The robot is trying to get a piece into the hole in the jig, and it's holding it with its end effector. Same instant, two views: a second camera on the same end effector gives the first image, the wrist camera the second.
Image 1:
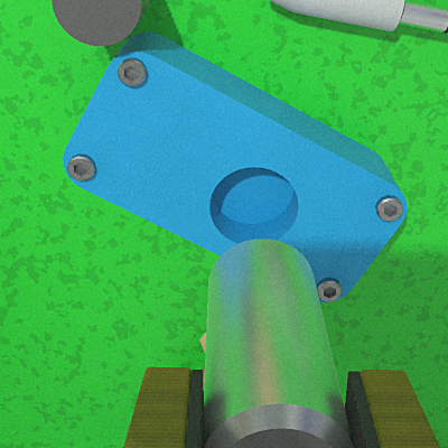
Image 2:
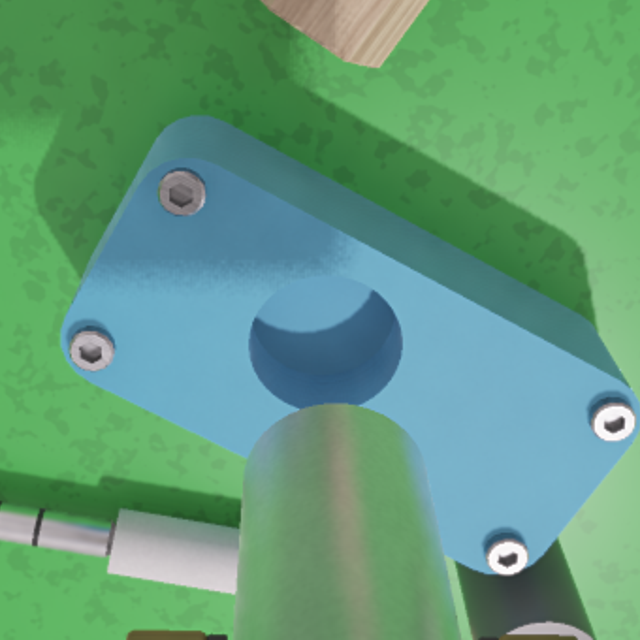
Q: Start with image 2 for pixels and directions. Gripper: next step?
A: It's lined up and straight, so slide it straight in.
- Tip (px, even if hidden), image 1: (260, 278)
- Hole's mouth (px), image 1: (253, 207)
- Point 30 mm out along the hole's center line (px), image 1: (259, 279)
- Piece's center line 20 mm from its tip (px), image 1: (267, 348)
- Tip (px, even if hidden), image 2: (334, 473)
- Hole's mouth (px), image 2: (325, 345)
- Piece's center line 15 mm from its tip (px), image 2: (340, 559)
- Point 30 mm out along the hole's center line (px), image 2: (335, 469)
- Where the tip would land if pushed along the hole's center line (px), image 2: (324, 347)
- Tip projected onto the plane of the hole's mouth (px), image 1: (254, 206)
